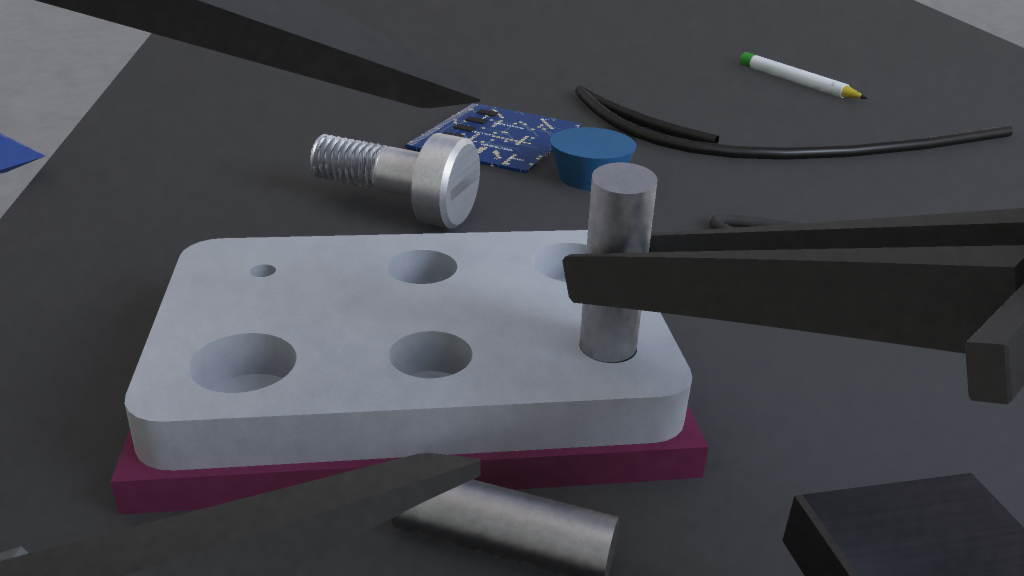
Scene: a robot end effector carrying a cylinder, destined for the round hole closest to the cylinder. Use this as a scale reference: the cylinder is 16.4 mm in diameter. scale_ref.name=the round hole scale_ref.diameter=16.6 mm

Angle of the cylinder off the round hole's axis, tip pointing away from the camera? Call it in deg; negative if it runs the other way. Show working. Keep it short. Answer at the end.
If it were straight, the cylinder would be seen about 57° from end-on
It's seen about 51° from end-on
Its top leans 57 - 51 = 6° nearer to the camera, so its tip points further from the camera
Answer: 6

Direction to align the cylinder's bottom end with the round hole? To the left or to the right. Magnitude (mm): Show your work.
Tip at (608, 343), round hole at (608, 346)
Gap along the axis ≈ 1.0 mm
Pushed straight in, it lands at (607, 346)
Its miss has a component of 0.2 px to the left
Scale that way ≈ 3.51 px/mm
Offset = 0.2 / 3.51 = 0.1 mm
Answer: Right, 0.1 mm

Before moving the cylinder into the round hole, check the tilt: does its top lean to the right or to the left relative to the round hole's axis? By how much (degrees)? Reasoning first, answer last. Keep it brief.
Tip at (608, 343)
50 mm back along its center line: (623, 190)
If it were straight, that would be at (627, 182)
The difference has a component of 2.7 px to the left
At about 3.93 px/mm, that's 2.7 / 3.93 = 0.7 mm
Its top leans asin(0.7 / 50) = 1° that way, so its tip points to the right
Answer: Left, 1 deg

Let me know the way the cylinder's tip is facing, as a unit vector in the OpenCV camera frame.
[-0.01, 0.81, 0.58]
